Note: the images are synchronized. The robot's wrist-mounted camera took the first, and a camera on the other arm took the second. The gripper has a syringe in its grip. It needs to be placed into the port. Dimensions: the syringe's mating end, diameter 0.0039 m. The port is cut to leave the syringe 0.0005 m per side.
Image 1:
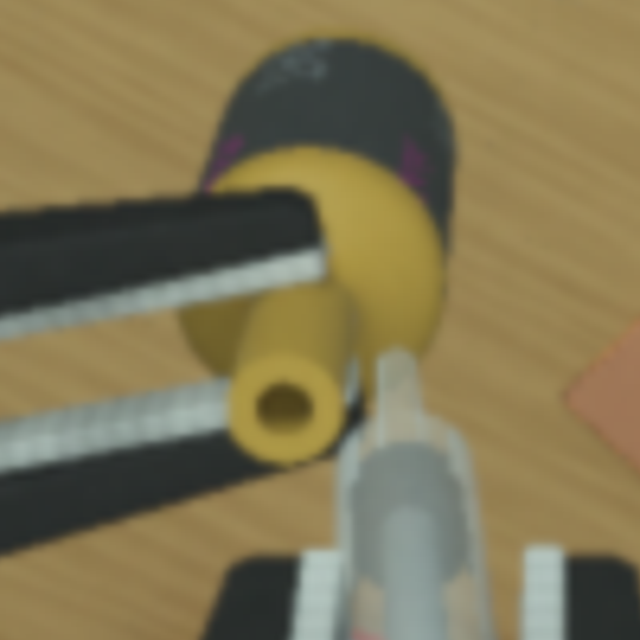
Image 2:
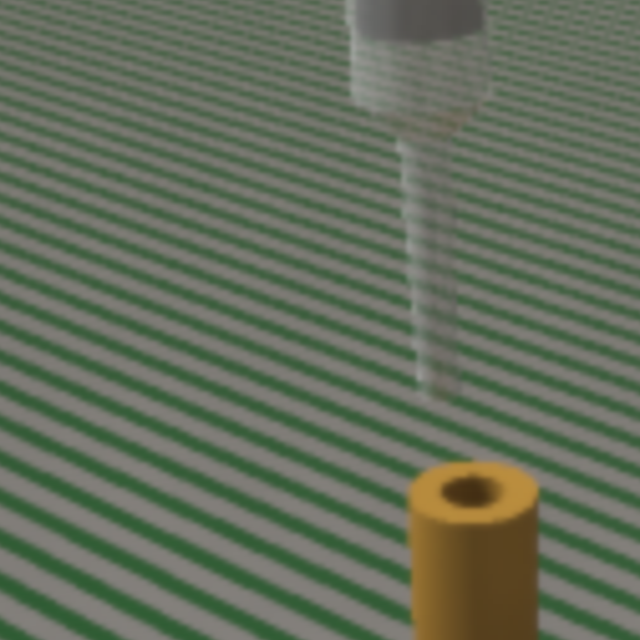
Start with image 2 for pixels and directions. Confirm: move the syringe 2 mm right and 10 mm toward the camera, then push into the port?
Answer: No. Tilt the syringe's tail end 4° toward the camera, pivoting on its tip. Then make that move, and push it straight in.
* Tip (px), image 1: (396, 367)
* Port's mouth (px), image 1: (284, 409)
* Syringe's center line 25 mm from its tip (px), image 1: (405, 483)
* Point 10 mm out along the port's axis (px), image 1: (274, 459)
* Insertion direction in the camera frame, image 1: [-0.04, -0.34, 0.94]
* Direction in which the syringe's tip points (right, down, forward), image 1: [-0.11, -0.30, 0.95]
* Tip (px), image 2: (439, 393)
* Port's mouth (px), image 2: (473, 491)
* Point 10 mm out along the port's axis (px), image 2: (470, 368)
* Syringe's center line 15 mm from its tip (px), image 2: (429, 206)
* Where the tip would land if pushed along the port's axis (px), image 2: (440, 428)
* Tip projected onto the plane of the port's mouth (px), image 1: (398, 353)
